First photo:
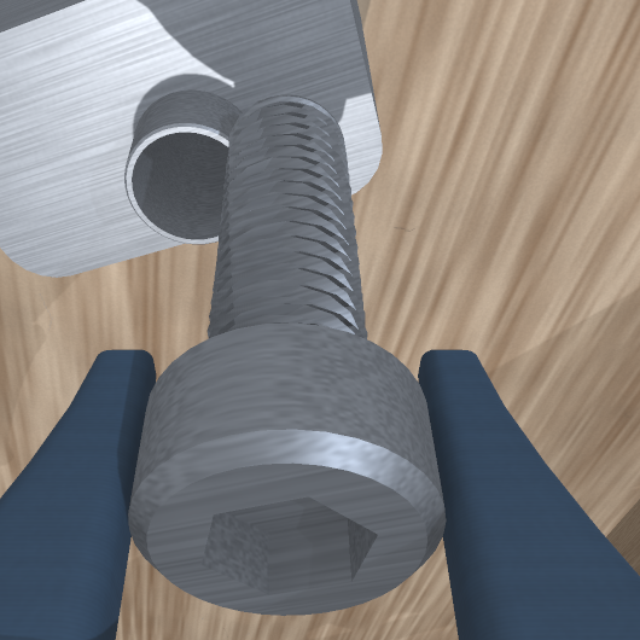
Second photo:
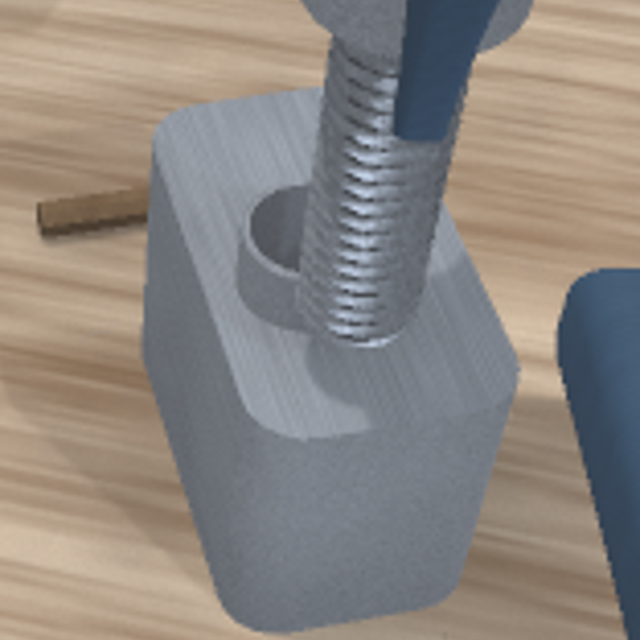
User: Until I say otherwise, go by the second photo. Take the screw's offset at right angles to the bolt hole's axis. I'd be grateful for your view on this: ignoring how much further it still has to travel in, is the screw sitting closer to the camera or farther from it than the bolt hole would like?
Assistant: closer
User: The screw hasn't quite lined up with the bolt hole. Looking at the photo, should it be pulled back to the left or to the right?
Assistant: It should be pulled back to the left.
